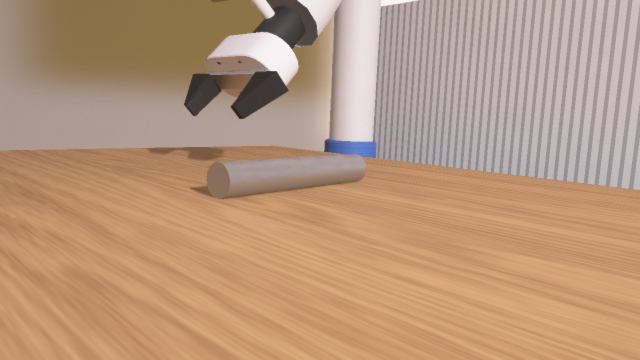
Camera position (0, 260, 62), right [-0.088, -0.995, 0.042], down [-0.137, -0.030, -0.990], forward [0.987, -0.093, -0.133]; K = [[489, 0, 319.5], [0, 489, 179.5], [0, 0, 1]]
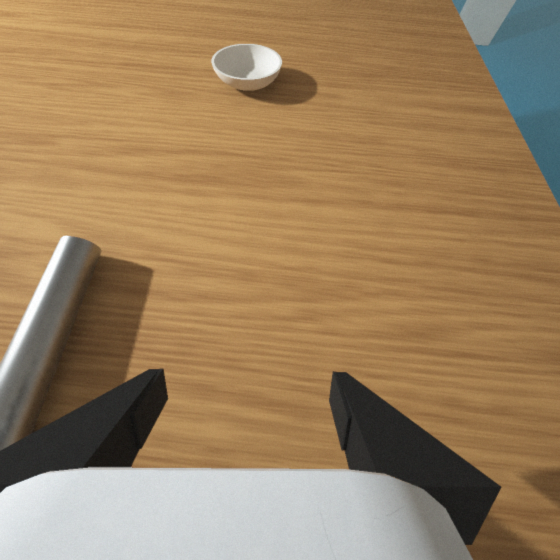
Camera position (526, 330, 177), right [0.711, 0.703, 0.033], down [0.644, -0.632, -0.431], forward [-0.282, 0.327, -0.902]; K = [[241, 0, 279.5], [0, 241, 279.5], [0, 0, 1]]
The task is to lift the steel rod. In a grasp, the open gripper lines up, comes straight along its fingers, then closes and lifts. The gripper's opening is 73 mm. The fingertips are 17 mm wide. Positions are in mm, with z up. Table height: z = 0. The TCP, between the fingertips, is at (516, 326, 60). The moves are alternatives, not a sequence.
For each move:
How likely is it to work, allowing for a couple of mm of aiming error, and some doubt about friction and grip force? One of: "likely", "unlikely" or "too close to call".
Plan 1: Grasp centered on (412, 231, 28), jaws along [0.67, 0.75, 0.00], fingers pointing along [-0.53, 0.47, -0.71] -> unlikely
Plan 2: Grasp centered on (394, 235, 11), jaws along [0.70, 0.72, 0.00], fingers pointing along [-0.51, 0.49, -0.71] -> likely
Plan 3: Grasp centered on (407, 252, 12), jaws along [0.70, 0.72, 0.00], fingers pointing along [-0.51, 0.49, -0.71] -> likely
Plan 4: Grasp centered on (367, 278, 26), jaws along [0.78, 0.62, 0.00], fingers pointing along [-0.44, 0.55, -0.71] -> unlikely
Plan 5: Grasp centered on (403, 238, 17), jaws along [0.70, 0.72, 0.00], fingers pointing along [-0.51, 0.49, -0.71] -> likely
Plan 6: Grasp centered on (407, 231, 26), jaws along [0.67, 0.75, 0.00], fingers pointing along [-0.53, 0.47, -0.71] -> unlikely
